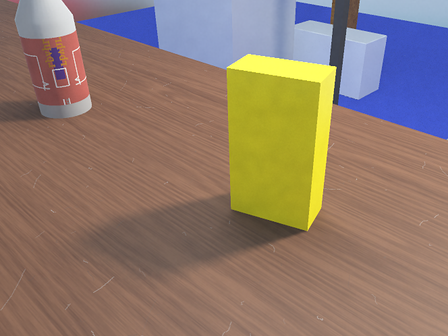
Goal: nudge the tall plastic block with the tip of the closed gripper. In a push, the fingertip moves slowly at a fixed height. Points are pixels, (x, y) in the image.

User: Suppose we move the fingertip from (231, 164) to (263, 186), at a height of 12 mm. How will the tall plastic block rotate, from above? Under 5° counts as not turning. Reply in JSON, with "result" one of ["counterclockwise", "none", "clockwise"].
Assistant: {"result": "none"}
